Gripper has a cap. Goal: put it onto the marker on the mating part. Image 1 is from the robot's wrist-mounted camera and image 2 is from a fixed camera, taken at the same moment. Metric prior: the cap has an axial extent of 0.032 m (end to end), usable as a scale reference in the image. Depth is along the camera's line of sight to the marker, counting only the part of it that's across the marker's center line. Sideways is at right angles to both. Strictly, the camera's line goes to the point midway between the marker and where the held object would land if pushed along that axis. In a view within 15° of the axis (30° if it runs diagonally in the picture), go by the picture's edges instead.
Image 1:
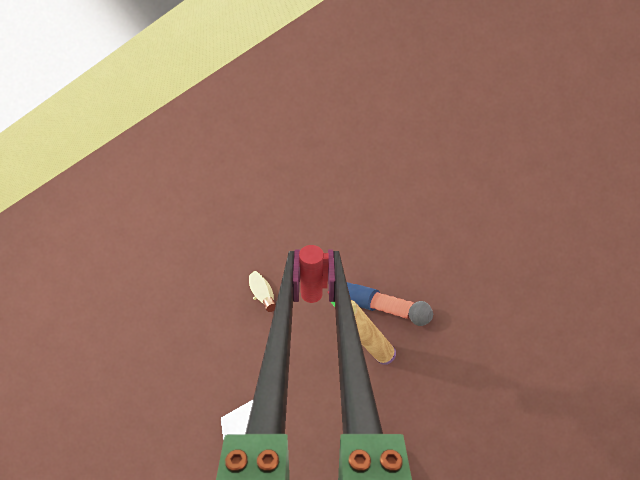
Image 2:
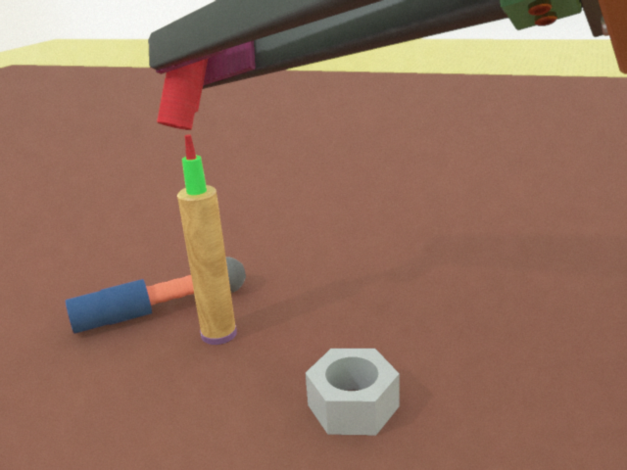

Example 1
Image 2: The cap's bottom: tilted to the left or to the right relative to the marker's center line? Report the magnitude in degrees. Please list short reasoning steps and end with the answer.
Bottom at (174, 126)
10 mm back along its center line: (180, 95)
If it were straight, that would be at (169, 95)
The difference has a component of 10.8 px to the right
At about 3.22 px/mm, that's 10.8 / 3.22 = 3.4 mm
Its top leans asin(3.4 / 10) = 20° that way, so its bottom points to the left
Answer: left, 20°
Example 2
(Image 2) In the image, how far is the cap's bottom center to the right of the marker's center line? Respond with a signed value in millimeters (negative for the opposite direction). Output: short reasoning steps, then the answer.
Bottom at (174, 126), marker at (187, 135)
Gap along the axis ≈ 5.4 mm
Pushed straight on, it lands at (177, 142)
Its miss has a component of 11.9 px to the left
Scale that way ≈ 3.09 px/mm
Offset = 11.9 / 3.09 = 3.9 mm
Answer: -3.9
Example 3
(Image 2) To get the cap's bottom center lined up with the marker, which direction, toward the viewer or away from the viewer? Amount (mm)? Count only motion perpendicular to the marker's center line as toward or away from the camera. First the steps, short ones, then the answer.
Image 2: bottom at (174, 126), marker at (187, 135)
Image 1: bottom at (311, 294), marker at (329, 291)
Let g be the gap along the axis, d the offset away from image 2's camera, and s the offset to the right in image 2
s ≈ -3.9 mm
In image 2 it looks 3.3 mm out along the axis: 0.96 g + 0.28 d = 3.3
In image 1 it looks -7.4 mm across the axis (right is positive): 0.97 d + 0.24 s = -7.4
Solving: g = 5.4 mm, d = -6.7 mm
Answer: away, 6.7 mm
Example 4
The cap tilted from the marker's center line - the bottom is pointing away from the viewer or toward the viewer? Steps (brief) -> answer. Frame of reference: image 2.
If it were straight, the cap would be seen about 75° from end-on
It's seen about 95° from end-on
Its top leans 95 - 75 = 20° away from the viewer, so its bottom points toward the viewer
Answer: toward
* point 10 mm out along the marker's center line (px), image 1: (320, 281)
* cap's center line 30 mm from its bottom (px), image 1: (311, 256)
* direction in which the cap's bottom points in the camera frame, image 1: [0.00, 0.66, 0.76]
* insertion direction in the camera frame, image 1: [0.47, 0.57, 0.67]
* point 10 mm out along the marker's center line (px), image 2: (183, 106)
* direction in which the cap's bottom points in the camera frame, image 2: [-0.19, 0.98, 0.04]
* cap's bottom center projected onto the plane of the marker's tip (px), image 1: (316, 299)
